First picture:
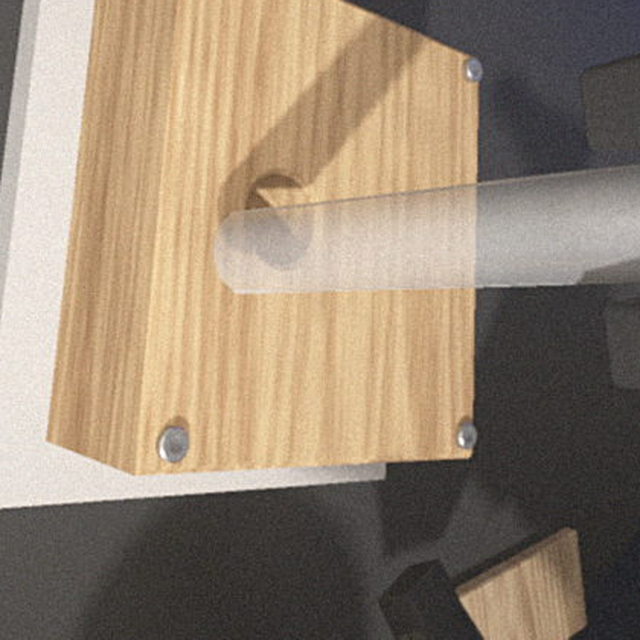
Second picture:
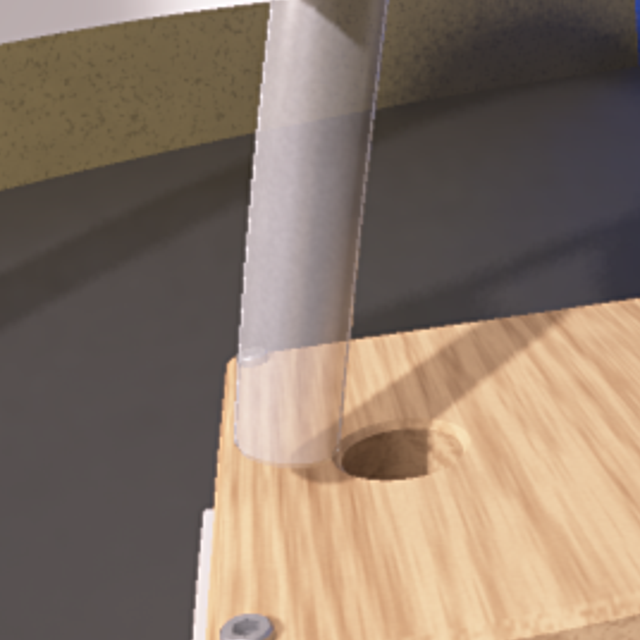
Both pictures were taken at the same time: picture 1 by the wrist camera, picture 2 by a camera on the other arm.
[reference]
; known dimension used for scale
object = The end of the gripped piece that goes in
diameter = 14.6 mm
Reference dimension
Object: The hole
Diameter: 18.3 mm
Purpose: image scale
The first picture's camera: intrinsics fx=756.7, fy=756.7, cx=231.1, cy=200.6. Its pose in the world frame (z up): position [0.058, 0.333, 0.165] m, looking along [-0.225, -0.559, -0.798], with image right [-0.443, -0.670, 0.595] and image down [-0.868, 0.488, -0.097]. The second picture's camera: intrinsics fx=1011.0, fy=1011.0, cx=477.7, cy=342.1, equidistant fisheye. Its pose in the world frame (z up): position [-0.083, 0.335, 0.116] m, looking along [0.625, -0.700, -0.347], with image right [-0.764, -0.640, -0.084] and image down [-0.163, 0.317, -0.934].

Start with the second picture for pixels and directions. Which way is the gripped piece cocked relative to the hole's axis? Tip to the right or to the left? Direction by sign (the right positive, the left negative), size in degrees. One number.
-13
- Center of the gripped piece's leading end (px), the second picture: [286, 449]
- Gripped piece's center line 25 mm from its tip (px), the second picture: [300, 270]
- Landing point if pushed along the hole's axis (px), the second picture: [294, 492]
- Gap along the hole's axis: 6.8 mm
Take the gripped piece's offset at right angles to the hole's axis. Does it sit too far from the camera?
No.
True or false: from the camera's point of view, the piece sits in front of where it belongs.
True
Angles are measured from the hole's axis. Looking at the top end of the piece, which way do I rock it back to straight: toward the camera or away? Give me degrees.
Toward the camera, 3°
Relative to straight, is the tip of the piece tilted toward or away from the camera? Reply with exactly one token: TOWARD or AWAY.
TOWARD
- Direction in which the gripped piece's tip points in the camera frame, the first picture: [-0.76, 0.10, 0.64]
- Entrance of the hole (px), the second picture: [400, 447]
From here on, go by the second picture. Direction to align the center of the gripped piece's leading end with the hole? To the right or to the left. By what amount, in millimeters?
16.2 mm right
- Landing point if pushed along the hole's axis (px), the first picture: [215, 254]
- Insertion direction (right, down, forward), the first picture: [-0.60, 0.10, 0.80]
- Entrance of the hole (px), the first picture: [284, 218]
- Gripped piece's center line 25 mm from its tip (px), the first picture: [359, 243]
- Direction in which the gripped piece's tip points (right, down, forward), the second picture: [-0.13, 0.96, 0.26]
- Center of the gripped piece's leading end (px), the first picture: [237, 252]
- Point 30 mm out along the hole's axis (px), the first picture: [401, 205]
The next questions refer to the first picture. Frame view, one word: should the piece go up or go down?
up
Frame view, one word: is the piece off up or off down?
down
